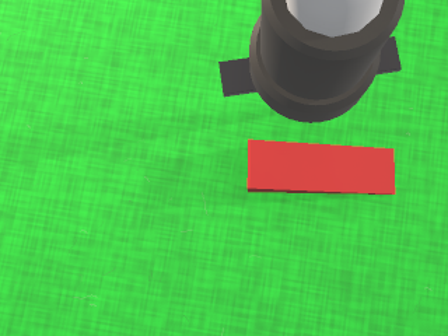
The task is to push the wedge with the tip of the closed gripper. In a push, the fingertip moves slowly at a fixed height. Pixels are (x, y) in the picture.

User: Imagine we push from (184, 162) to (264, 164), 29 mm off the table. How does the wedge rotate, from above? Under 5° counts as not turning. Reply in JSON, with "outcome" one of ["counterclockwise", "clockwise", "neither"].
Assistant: {"outcome": "neither"}
